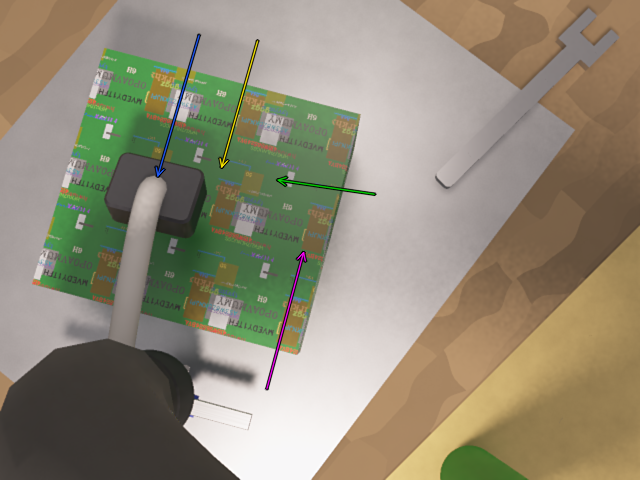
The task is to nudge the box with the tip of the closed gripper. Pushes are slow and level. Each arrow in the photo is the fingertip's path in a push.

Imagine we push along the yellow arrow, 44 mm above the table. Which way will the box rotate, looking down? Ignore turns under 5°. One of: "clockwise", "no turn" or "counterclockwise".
no turn
